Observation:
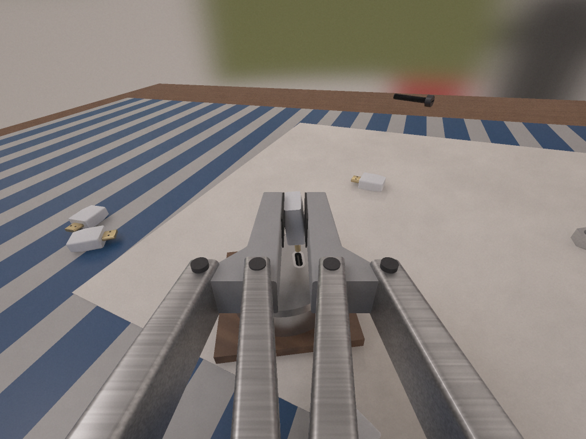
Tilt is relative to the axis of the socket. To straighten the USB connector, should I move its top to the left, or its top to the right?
Top to the right
